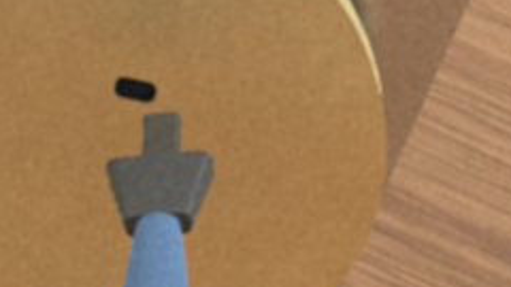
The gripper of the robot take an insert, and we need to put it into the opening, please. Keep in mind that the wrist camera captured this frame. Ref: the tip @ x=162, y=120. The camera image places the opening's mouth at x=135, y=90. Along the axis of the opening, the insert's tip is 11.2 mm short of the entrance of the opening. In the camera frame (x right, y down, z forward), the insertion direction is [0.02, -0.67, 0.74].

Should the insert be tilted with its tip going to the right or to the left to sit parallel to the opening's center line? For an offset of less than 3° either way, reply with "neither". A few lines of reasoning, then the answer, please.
Tip at x=162, y=120
20 mm back along its center line: x=158, y=228
If it were straight, that would be at x=154, y=228
The difference has a component of 3.1 px to the right
At about 9.73 px/mm, that's 3.1 / 9.73 = 0.3 mm
Its tail end leans asin(0.3 / 20) = 1° that way, so its tip points to the left
Answer: neither

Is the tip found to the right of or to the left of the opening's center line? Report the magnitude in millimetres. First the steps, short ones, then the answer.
Tip at x=162, y=120, opening at x=135, y=90
Gap along the axis ≈ 11.2 mm
Pushed straight in, it lands at x=165, y=68
Its miss has a component of 28.5 px to the right
Scale that way ≈ 8.21 px/mm
Offset = 28.5 / 8.21 = 3.5 mm
Answer: 3.5 mm right

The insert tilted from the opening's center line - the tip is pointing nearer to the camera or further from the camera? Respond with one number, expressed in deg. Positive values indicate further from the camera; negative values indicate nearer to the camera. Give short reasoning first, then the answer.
Tip at x=162, y=120
20 mm back along its center line: x=158, y=228
If it were straight, that would be at x=154, y=228
The difference has a component of 0.2 px further from the camera
At about 7.64 px/mm, that's 0.2 / 7.64 = 0.0 mm
Its tail end leans asin(0.0 / 20) = 0° that way
Answer: 0

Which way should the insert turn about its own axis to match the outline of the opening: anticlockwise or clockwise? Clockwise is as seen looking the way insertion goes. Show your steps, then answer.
Across its tip, its midline runs from x=143, y=121 to x=181, y=118
Matched to the opening, that would run from x=143, y=116 to x=180, y=124
So it's rolled about 21° anticlockwise
Answer: clockwise

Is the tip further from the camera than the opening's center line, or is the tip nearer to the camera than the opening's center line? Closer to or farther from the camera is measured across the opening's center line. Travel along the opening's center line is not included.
nearer

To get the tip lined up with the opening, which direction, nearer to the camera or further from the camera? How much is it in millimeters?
3.4 mm further
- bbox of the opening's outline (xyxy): [115, 77, 155, 102]
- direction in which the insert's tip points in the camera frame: [0.00, -0.68, 0.74]
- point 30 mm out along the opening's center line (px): x=120, y=243
